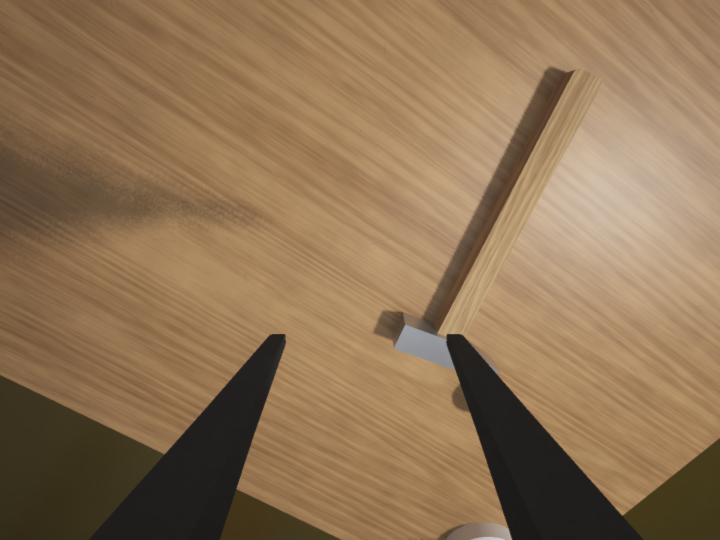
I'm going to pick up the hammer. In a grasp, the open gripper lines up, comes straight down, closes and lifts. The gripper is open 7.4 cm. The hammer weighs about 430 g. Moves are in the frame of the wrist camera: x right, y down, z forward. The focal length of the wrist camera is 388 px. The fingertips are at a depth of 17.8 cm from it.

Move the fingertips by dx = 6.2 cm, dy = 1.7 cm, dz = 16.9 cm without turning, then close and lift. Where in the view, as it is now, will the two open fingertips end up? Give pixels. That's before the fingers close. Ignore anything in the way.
(390, 323) and (473, 323)

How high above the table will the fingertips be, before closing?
0.7 cm

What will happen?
It's held firmly, and lifts cleanly.

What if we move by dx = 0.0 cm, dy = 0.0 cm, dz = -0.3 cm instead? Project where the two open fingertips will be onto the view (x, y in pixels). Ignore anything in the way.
(284, 339) and (448, 339)

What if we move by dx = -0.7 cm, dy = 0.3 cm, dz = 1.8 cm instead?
(278, 337) and (425, 337)

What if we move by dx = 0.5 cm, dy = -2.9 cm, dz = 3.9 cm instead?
(308, 275) and (440, 274)

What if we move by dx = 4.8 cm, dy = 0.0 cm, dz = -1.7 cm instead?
(392, 345) and (571, 345)

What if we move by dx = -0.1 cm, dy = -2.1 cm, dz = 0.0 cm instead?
(283, 291) and (443, 291)

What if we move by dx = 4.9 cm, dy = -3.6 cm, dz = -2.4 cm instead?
(396, 259) and (583, 258)

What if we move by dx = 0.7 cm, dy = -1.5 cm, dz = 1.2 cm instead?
(303, 302) and (454, 302)

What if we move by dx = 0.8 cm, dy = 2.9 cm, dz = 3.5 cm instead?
(311, 379) and (446, 379)
